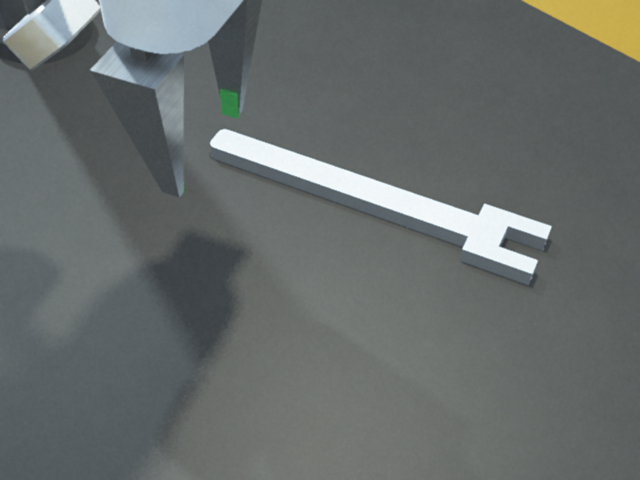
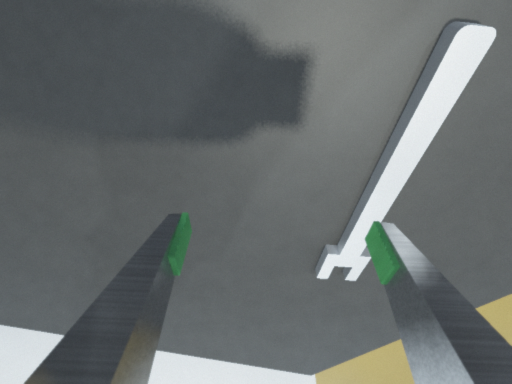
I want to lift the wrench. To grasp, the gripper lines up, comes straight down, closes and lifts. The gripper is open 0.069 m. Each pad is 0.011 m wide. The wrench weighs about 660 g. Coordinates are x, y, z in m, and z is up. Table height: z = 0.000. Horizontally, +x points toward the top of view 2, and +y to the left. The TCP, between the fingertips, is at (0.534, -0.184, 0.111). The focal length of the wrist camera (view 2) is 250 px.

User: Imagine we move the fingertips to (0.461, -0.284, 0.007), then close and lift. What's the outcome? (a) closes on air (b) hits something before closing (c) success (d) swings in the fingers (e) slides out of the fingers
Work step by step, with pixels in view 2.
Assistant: Open fingertips: (344, 191) and (422, 194)
Their height above the table: 0.007 m
Way in: clear.
The fingers overlap it by 0.006 m from their tips.
Width at the pads: 0.022 m
Once gripped, the pads press on it head-on.
Weight: about 660 g
Center of mass: (372, 207), 0.018 m horizontally from the middle of where it's gripped
The pads can hold that.
Answer: c
